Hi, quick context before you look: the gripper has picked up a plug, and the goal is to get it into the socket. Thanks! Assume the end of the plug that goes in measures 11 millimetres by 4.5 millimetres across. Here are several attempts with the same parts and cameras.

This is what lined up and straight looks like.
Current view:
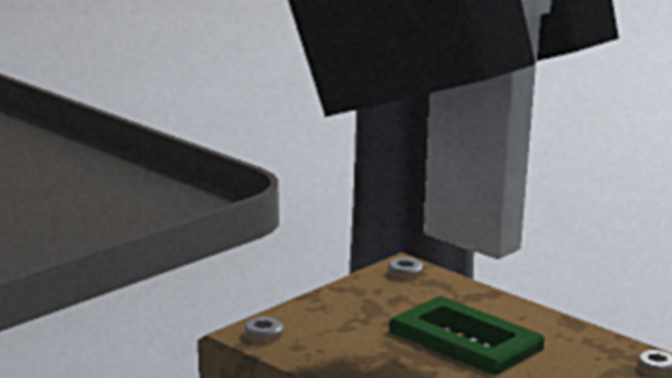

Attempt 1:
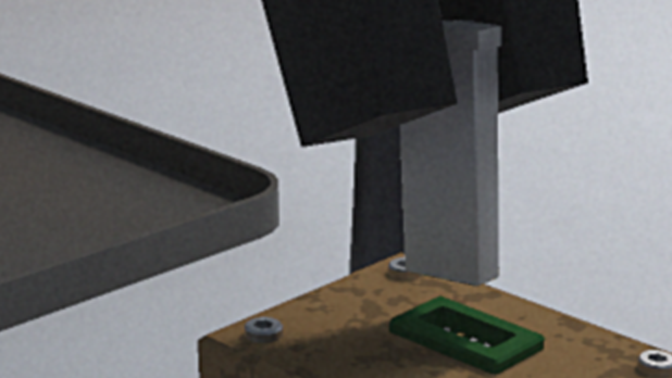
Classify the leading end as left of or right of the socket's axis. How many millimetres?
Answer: 2.1 mm left
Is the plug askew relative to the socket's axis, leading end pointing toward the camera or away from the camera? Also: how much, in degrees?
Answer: 6.3° toward
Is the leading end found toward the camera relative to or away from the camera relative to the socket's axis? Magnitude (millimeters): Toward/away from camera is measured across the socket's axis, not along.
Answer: 3.3 mm away
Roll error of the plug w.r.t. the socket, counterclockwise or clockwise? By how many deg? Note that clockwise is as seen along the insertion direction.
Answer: 1.0° counterclockwise
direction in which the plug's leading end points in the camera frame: [0.03, 0.91, 0.42]
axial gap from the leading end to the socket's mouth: 4.9 mm

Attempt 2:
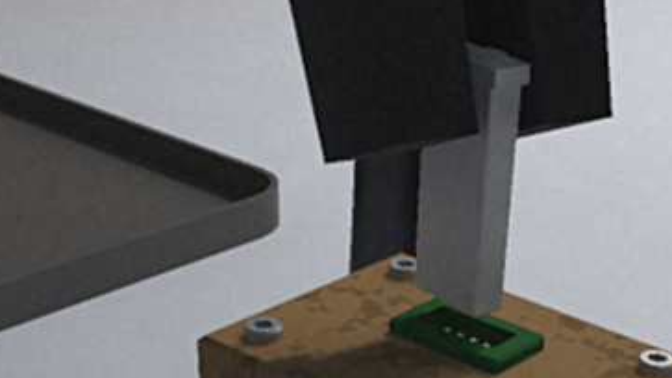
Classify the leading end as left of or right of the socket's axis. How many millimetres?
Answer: 1.3 mm left
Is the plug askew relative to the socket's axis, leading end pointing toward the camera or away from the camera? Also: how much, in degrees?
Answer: 0.8° toward
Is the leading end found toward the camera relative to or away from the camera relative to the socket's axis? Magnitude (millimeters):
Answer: 1.0 mm away
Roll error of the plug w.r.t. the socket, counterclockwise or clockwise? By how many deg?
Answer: 10.6° clockwise
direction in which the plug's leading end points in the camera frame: [-0.05, 0.86, 0.51]
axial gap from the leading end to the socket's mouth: 3.0 mm

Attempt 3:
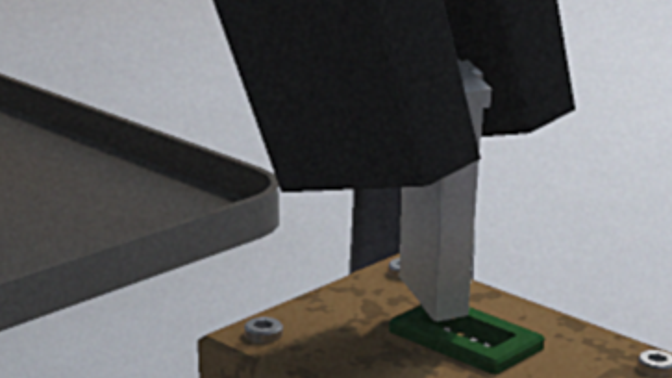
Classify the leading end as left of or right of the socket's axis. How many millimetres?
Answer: 4.2 mm left
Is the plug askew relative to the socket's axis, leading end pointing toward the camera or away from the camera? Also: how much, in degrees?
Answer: 7.3° away
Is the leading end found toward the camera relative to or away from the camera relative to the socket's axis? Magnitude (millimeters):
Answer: 3.9 mm away
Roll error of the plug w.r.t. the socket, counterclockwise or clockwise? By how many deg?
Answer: 26.1° clockwise
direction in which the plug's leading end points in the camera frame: [-0.04, 0.78, 0.62]
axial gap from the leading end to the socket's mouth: 1.8 mm

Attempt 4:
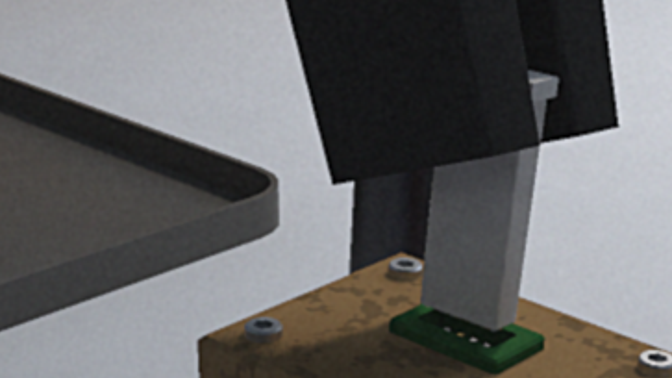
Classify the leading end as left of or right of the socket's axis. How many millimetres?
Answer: 0.0 mm
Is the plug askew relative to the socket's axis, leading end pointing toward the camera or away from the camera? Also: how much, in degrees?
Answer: 3.9° toward
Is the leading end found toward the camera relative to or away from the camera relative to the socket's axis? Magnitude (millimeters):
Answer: 0.0 mm
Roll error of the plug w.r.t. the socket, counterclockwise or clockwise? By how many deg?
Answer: 3.2° counterclockwise
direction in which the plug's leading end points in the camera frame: [-0.10, 0.88, 0.46]
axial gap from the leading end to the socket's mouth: 1.6 mm

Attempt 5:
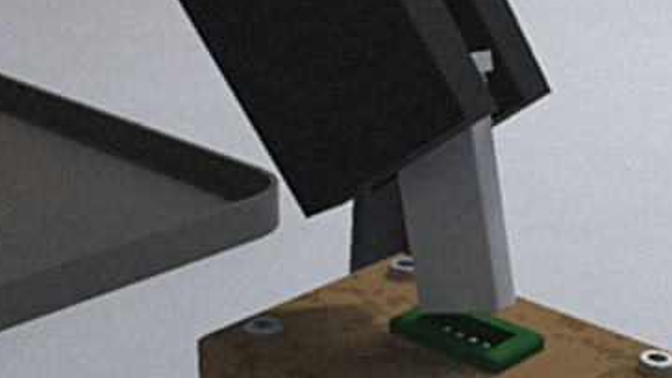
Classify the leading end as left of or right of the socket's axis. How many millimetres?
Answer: 0.0 mm
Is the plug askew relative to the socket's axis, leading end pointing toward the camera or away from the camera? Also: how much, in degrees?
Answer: 12.8° toward
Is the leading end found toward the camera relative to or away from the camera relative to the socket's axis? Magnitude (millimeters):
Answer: 0.0 mm
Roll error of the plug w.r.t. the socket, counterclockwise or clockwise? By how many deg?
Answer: 6.2° counterclockwise
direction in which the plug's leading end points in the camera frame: [0.15, 0.94, 0.30]
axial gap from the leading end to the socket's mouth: 2.1 mm
